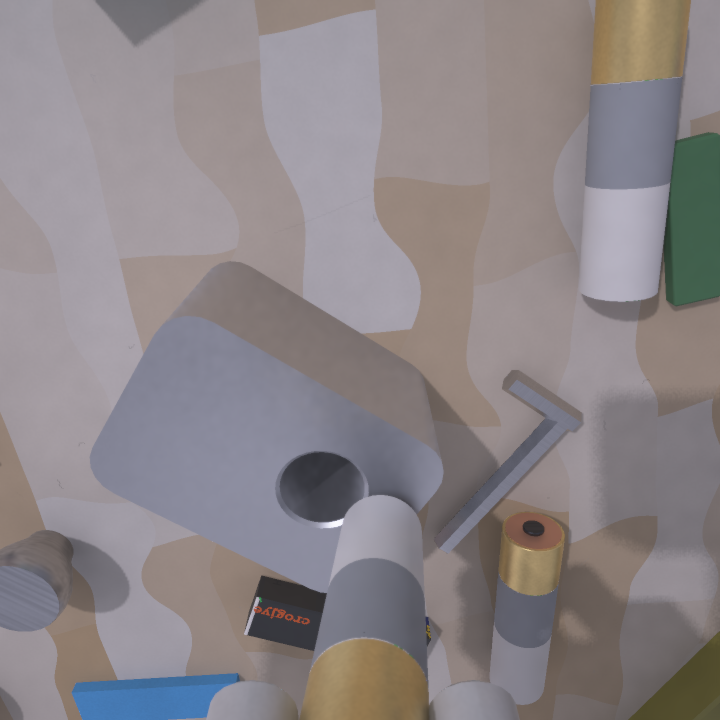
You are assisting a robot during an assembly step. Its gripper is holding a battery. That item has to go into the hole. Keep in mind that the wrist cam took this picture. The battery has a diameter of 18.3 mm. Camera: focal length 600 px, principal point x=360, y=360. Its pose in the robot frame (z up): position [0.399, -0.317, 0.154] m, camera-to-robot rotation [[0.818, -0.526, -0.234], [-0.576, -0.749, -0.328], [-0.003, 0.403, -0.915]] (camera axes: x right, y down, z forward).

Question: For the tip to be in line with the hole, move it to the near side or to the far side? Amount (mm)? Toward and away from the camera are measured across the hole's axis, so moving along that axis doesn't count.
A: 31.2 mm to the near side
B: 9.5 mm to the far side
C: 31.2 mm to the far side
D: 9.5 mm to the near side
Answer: D

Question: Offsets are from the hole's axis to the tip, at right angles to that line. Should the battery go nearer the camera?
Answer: Yes

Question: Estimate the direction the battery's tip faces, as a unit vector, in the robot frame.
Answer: [-0.05, -0.20, -0.98]

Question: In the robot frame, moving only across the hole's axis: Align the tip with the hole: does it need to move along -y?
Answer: no

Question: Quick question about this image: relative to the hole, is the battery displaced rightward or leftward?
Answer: It's displaced rightward.

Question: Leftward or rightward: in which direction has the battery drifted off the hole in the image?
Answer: Rightward

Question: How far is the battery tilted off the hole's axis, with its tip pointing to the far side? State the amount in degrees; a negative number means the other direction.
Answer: 11

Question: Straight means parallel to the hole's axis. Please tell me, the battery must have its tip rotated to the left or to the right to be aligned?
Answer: To the left.

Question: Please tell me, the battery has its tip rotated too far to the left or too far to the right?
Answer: Too far to the right.

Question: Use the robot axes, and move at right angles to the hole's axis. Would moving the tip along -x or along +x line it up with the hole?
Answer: -x

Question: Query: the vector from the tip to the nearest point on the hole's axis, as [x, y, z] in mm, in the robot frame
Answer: [-5.4, 15.8, 0.0]

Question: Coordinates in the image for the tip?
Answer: x=381, y=531

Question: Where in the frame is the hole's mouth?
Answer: x=321, y=490

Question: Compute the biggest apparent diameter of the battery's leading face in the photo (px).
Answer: 80 px

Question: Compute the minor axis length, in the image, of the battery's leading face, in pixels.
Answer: 72 px

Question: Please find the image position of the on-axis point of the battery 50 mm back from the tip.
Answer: x=366, y=701

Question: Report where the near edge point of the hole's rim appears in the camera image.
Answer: x=321, y=454

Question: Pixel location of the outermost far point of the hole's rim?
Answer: x=322, y=525

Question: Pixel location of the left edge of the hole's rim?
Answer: x=279, y=489

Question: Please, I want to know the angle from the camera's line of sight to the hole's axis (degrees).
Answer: 36 deg

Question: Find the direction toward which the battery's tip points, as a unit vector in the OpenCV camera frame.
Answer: [0.08, -0.22, 0.97]

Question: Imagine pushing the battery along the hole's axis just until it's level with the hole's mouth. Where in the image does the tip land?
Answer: x=381, y=526

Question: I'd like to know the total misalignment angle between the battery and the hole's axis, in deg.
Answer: 12 deg

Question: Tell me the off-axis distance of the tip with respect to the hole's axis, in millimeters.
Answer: 16.7 mm
